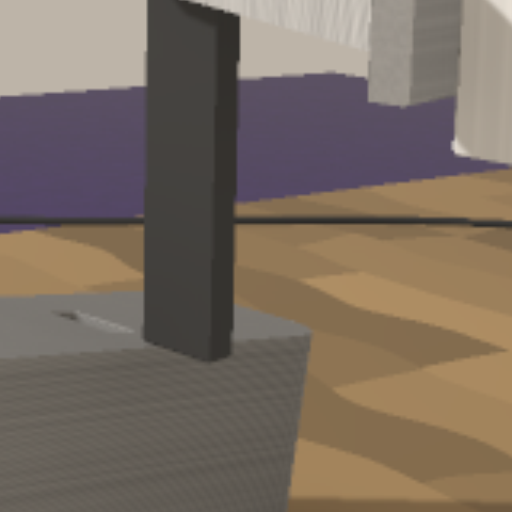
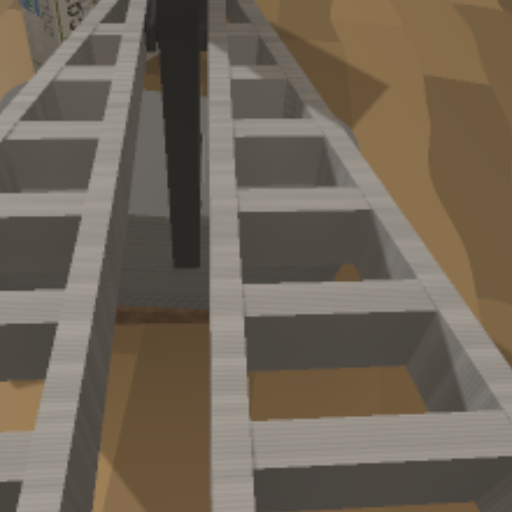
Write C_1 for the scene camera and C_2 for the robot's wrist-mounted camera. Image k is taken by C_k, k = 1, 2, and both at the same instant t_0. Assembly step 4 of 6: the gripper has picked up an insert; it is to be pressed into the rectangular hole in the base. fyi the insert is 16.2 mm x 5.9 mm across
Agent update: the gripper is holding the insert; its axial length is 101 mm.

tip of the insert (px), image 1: (186, 349)
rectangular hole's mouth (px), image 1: (93, 321)
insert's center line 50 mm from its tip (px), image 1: (191, 75)
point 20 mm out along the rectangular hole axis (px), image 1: (106, 219)
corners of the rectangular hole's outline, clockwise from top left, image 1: (52, 312), (75, 311), (136, 331), (112, 332)
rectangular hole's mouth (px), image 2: (191, 155)
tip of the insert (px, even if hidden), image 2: (187, 236)
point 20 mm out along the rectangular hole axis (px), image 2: (203, 103)
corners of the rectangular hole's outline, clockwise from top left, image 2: (180, 131), (202, 133), (202, 182), (178, 179)
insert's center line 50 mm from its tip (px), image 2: (182, 79)
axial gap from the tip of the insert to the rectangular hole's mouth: 0.6 mm
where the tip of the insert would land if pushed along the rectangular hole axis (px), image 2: (187, 237)
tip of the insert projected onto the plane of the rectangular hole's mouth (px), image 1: (186, 352)
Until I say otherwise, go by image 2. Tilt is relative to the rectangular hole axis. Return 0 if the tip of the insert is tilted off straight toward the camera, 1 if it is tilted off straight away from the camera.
1
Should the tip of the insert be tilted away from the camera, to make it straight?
No
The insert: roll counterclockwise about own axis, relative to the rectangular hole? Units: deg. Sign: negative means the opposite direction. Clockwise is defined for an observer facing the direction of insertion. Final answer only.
0
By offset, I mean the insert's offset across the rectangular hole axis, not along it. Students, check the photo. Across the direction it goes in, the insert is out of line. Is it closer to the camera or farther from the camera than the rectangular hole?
Closer
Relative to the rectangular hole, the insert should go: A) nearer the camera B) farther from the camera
B
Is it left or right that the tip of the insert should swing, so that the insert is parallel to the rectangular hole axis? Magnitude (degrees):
left, 10°
